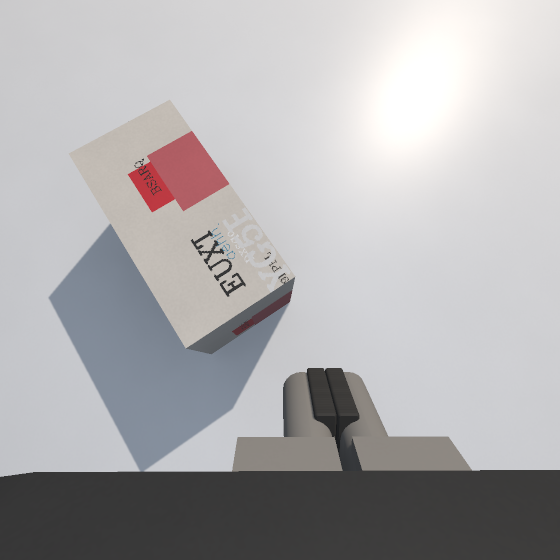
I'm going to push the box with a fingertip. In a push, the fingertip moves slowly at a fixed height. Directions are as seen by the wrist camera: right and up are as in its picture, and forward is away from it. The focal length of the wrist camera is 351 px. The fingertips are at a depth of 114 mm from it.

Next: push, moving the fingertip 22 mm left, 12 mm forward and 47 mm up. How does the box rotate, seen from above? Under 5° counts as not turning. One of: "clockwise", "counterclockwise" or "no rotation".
counterclockwise

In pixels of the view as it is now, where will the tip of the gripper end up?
[257, 252]

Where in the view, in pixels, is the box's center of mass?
[192, 236]

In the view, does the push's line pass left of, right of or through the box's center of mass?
Right of it

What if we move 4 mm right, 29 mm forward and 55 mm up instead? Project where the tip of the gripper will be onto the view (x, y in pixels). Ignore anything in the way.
[324, 237]

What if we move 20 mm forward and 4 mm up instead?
[317, 366]
